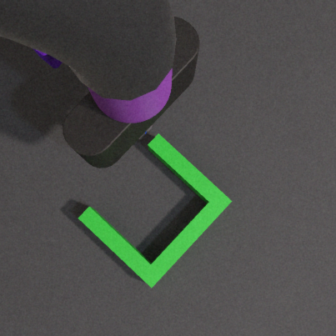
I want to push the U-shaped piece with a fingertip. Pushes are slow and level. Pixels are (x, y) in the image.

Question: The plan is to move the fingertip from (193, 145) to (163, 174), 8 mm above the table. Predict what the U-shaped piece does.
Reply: It slides, and turns counterclockwise by about 15° (seen from above).
